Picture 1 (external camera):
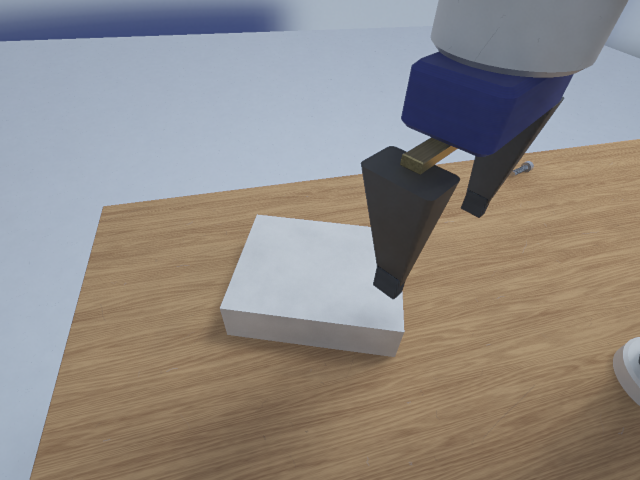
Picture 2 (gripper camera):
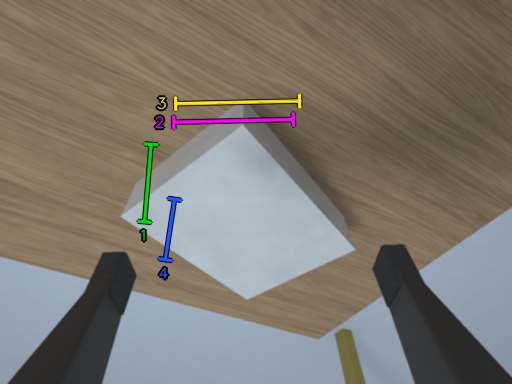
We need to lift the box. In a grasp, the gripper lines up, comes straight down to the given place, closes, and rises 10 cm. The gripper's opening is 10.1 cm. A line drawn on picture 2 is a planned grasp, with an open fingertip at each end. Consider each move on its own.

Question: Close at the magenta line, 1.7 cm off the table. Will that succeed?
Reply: No.

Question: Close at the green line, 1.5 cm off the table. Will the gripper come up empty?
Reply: Yes.

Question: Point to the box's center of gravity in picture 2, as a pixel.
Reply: (245, 216)
